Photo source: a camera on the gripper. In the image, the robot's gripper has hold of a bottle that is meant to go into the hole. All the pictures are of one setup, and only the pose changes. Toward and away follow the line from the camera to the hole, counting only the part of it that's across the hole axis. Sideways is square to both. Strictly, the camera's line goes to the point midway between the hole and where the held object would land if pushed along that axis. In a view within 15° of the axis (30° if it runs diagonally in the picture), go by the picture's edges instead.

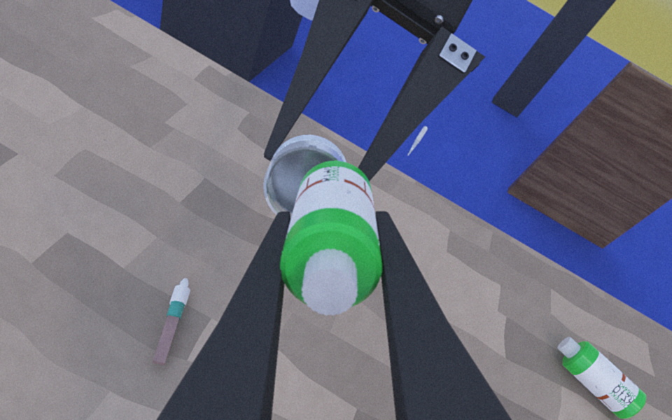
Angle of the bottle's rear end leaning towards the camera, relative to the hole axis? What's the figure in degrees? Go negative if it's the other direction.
-1
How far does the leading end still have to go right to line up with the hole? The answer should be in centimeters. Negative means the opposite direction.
-1.34
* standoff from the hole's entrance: 0.19 cm

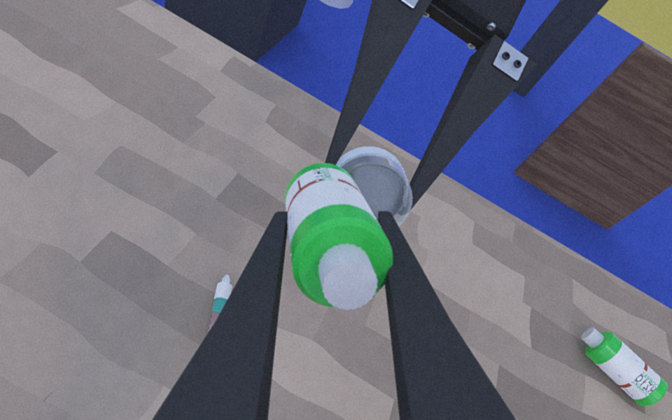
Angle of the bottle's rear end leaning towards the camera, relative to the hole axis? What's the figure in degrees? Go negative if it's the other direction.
+3
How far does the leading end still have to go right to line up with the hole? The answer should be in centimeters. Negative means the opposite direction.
+2.28
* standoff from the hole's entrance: 0.54 cm

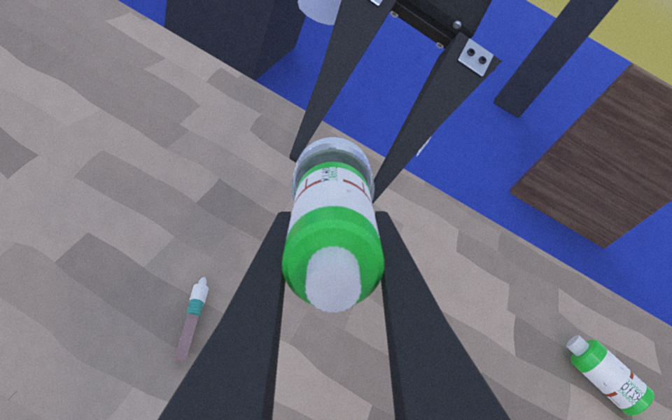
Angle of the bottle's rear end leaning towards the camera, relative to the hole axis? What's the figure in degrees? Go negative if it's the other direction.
0
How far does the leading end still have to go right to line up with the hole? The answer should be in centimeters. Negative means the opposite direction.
0.00
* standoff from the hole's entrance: 0.85 cm

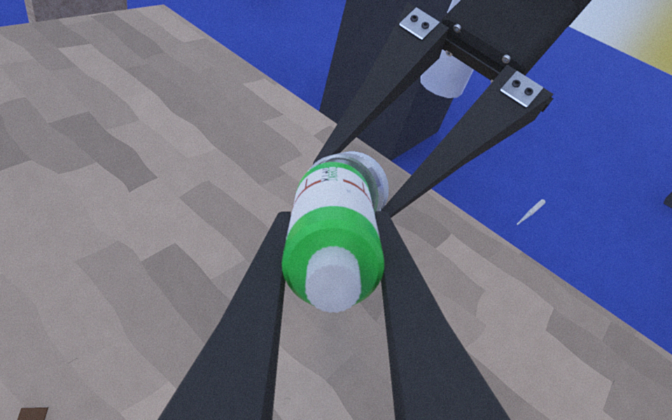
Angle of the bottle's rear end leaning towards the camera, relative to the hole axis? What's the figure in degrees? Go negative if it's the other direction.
+12
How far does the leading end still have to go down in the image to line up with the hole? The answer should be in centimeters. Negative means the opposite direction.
+0.12
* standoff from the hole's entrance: 1.36 cm

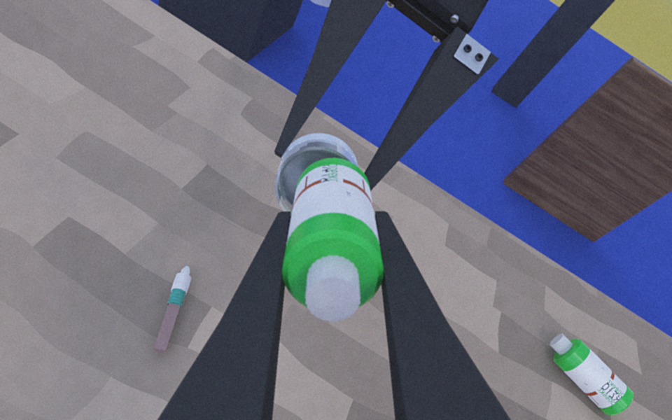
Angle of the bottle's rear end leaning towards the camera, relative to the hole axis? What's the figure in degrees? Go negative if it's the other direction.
-2
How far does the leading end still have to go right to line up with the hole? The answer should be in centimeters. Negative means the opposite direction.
-0.71
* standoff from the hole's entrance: 0.16 cm

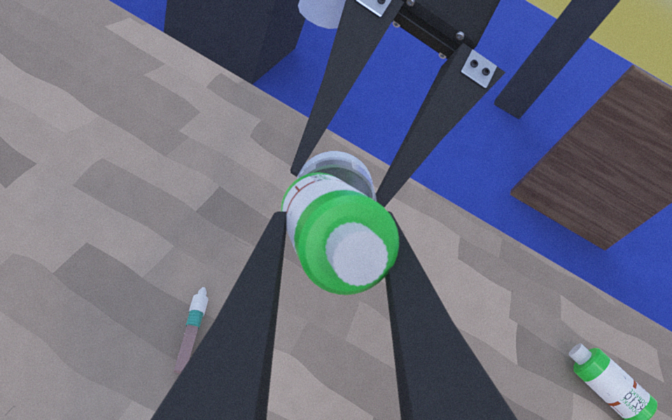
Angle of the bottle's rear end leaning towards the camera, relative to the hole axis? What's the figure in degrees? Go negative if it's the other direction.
+11
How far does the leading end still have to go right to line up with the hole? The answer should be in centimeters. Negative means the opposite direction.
+0.82
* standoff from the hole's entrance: 0.41 cm

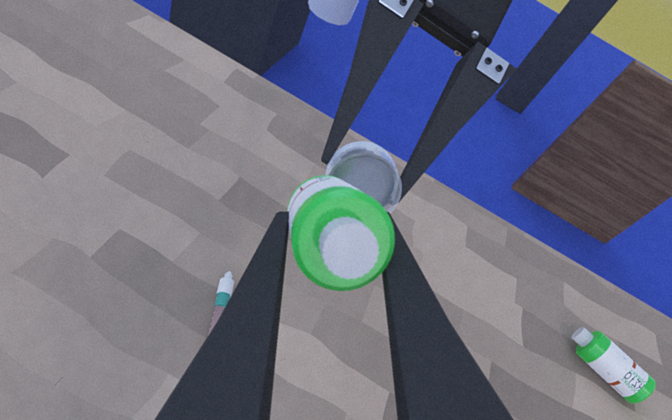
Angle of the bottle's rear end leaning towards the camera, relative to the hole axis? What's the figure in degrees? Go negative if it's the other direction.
+14
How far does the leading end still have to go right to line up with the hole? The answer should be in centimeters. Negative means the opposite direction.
+2.01
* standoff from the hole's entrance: 2.75 cm

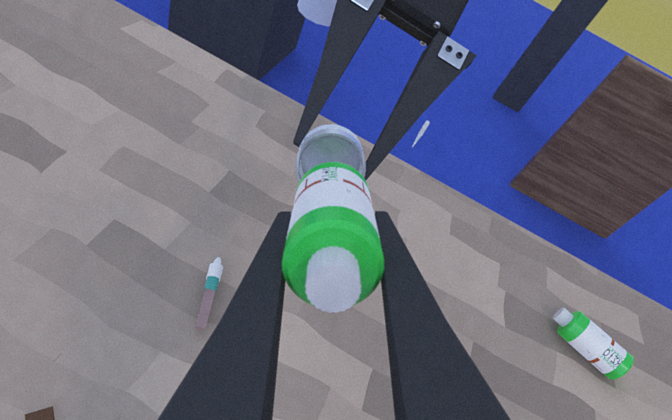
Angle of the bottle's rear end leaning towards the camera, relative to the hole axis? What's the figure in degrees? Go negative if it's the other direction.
0
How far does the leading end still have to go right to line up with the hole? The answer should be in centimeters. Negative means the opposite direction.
-0.12
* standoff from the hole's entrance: 5.01 cm
